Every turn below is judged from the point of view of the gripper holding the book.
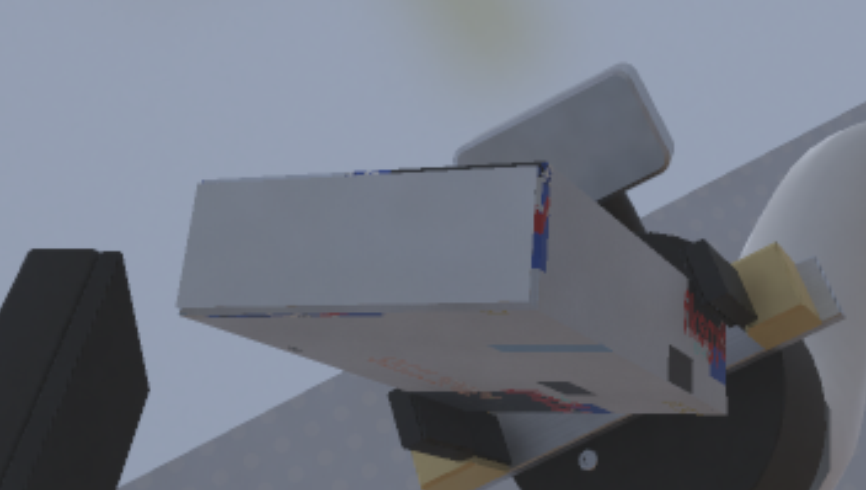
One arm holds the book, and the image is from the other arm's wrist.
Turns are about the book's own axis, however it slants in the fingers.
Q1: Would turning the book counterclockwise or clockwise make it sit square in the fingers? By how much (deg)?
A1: Clockwise, 24 degrees
